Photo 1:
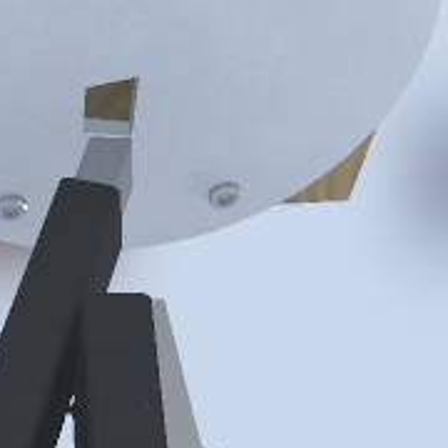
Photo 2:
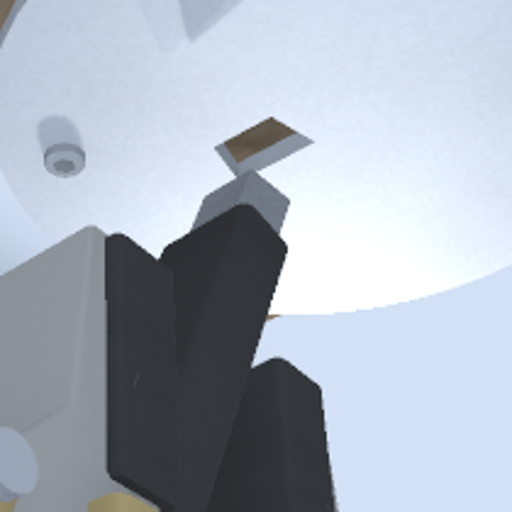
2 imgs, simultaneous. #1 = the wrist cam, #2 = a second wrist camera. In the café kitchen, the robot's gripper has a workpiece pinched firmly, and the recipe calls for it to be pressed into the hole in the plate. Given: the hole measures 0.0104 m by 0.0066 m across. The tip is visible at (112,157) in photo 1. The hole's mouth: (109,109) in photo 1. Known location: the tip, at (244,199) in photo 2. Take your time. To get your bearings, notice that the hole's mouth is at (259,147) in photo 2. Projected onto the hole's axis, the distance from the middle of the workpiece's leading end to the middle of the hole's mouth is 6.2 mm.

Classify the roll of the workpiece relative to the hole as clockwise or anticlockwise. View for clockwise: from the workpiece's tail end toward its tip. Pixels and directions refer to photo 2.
anticlockwise
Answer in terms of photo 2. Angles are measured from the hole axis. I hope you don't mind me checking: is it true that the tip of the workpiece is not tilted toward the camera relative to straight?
Yes
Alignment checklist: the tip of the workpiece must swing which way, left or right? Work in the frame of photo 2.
left
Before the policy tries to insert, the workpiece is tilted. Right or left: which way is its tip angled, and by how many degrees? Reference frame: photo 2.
Right, 15 degrees
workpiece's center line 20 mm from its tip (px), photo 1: (67,283)
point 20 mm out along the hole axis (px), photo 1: (129,230)
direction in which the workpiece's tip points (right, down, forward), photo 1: [0.31, -0.84, 0.45]
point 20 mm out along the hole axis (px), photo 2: (271,296)
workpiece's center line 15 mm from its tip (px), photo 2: (211,284)
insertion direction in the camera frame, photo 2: [-0.02, -0.86, 0.50]
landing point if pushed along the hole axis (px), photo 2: (241,155)
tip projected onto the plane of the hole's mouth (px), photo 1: (106,122)
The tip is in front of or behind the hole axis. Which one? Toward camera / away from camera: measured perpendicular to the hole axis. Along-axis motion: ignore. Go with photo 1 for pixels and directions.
behind
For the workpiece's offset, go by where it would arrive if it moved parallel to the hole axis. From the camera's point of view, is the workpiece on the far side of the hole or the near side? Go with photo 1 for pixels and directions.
The far side
